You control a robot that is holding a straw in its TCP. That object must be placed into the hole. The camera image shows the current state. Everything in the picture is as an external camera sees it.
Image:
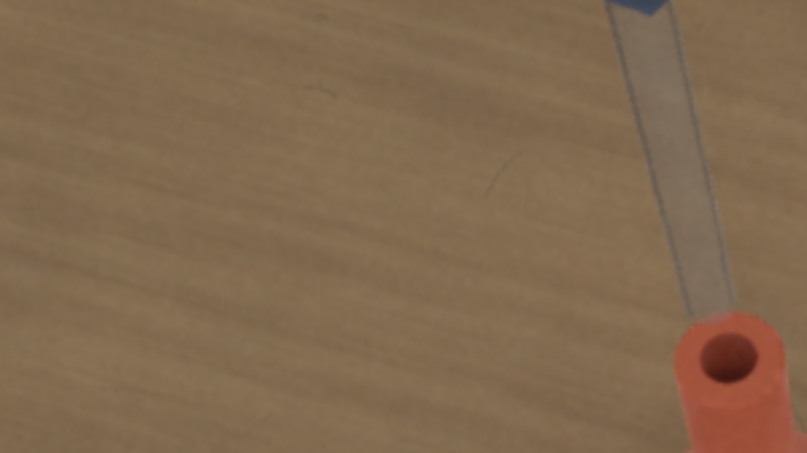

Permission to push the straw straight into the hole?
No. Tilt the straw's rear end 3° away from the camera, pivoting on its tip. Shift the straw 1.0 mm right and 3.0 mm towards the camera. Then slide it straight in.

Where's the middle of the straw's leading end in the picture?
[709, 301]

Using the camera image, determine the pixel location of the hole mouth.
[728, 358]

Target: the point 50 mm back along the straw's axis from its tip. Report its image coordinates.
[648, 42]

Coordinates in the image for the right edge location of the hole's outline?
[757, 352]

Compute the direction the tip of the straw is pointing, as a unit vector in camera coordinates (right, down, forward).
[0.07, 0.50, 0.86]

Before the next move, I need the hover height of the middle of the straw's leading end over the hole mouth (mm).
8.7 mm

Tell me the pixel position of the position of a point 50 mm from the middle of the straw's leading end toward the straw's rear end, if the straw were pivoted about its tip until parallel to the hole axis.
[658, 21]

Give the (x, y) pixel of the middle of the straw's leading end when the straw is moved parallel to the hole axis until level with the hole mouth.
[716, 338]
